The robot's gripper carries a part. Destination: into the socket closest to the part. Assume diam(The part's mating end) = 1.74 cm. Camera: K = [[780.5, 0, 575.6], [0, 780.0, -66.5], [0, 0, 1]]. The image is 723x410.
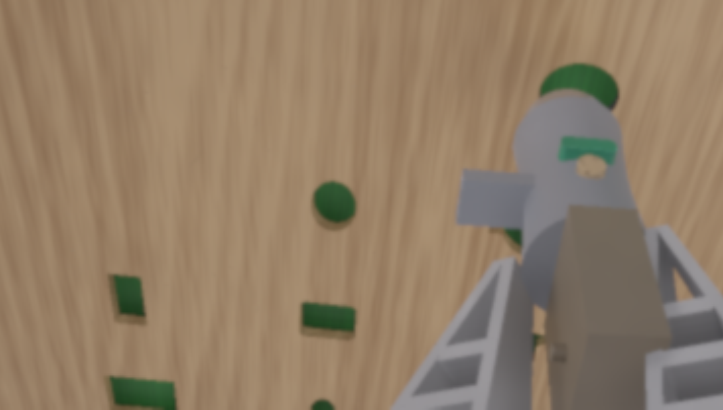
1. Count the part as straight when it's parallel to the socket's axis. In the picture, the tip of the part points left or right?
left

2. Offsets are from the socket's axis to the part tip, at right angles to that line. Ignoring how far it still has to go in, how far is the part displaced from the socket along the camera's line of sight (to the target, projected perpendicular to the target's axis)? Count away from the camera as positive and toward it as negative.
-3.7 mm

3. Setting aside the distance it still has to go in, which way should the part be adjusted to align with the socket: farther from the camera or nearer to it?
Farther

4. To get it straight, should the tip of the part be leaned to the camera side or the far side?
Lean it 9.0° to the camera side.

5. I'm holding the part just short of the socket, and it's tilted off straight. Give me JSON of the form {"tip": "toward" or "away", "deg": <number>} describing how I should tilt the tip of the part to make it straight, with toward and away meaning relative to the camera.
{"tip": "toward", "deg": 9.0}

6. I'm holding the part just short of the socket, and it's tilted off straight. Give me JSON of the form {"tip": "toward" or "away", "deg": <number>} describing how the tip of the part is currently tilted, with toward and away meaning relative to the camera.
{"tip": "away", "deg": 9.0}

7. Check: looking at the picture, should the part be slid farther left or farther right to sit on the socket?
Farther right

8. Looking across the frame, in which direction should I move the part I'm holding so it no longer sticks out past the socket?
To the right.
